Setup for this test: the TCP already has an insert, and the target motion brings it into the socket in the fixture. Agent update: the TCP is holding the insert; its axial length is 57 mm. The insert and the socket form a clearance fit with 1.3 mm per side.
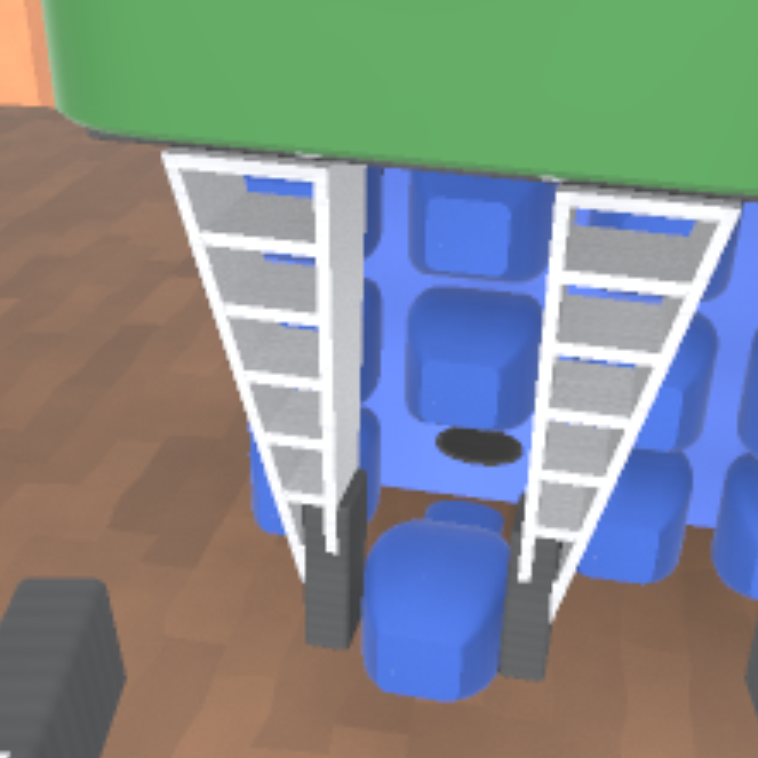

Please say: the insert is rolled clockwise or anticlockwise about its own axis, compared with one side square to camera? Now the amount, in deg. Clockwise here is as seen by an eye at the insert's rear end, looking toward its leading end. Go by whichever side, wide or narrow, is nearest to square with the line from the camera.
10.9° anticlockwise

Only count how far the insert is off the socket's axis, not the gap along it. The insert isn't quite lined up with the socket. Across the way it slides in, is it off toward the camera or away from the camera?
away

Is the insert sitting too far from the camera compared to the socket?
Yes

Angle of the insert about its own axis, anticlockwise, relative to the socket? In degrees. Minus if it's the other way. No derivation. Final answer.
-0.6

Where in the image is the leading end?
(466, 513)

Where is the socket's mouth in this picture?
(479, 446)

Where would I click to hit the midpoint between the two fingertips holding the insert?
(429, 640)

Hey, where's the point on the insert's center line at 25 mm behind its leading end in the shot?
(447, 574)

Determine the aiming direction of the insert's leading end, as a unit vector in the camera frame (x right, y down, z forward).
[0.19, -0.50, 0.85]

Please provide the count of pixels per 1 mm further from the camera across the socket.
3.4

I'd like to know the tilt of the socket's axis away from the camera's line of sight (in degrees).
30.0

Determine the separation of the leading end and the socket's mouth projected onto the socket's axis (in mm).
28.2

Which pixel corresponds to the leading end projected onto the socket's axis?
(461, 503)

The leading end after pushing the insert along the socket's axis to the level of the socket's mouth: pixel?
(483, 455)
